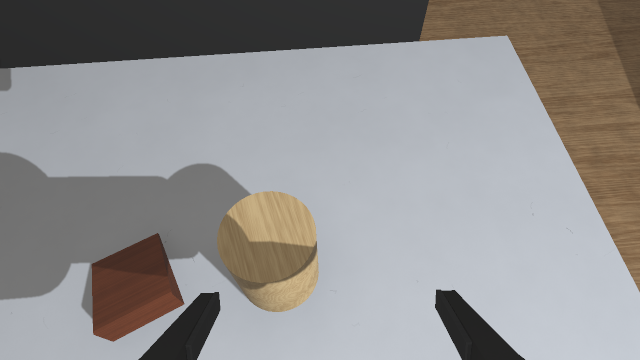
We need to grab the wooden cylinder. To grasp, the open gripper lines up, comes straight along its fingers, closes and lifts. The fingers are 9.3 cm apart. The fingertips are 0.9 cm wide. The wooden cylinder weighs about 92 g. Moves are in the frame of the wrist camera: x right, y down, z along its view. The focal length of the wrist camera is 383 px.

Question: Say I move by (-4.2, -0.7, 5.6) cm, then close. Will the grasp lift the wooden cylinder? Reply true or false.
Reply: true

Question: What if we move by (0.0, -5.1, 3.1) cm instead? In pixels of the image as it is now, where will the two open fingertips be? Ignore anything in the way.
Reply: (235, 182) and (417, 180)

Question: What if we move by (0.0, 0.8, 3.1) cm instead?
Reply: (235, 296) and (416, 294)
